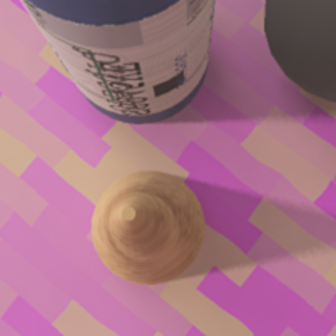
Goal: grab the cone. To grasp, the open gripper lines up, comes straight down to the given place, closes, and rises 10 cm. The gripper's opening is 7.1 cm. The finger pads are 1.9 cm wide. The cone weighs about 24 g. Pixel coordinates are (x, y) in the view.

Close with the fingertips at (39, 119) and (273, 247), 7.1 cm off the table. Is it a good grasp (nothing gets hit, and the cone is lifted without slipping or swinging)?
No
